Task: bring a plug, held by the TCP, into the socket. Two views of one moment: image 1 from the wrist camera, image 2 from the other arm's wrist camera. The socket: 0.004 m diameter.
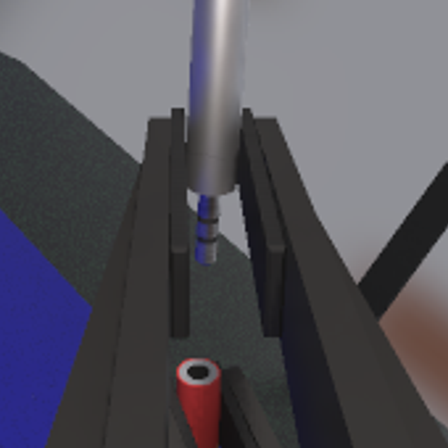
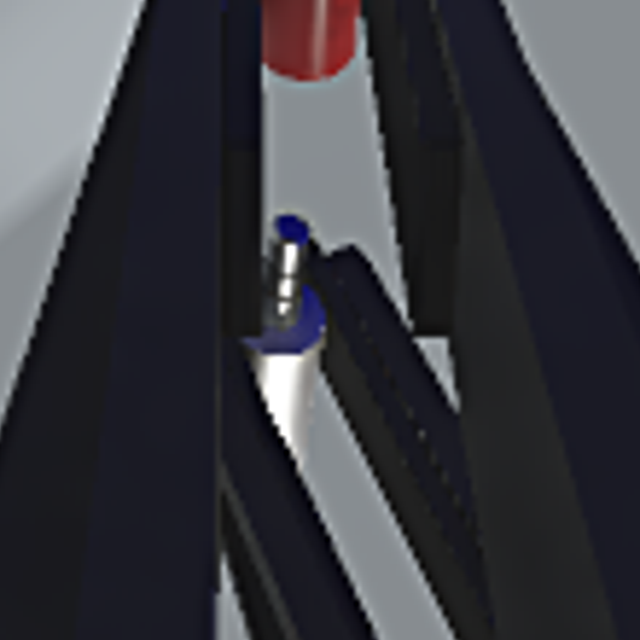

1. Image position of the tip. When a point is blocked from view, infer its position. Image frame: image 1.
(205, 260)
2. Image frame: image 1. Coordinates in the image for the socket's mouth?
(198, 372)
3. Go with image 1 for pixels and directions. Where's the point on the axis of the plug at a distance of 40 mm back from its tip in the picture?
(220, 24)
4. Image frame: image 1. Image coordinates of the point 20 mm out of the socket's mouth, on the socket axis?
(199, 274)
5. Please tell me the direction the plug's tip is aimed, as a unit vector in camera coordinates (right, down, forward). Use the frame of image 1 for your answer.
[-0.04, 0.94, 0.35]
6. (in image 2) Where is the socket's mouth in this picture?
(305, 40)
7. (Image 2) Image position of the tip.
(290, 227)
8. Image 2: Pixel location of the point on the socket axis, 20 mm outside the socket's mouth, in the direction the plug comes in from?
(298, 193)
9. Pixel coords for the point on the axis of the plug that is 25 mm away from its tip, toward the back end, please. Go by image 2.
(272, 378)
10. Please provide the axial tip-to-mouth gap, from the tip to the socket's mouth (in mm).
23.2 mm
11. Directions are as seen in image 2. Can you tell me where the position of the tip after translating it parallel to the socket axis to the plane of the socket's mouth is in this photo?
(297, 53)
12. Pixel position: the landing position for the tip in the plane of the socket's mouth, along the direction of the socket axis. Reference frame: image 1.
(204, 375)
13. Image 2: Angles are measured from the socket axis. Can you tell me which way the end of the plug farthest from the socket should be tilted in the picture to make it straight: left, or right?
Right
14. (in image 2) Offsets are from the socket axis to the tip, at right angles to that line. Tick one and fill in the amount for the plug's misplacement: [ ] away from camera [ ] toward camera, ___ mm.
Toward camera, 1.3 mm
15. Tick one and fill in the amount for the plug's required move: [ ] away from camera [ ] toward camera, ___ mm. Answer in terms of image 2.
Away from camera, 1.3 mm
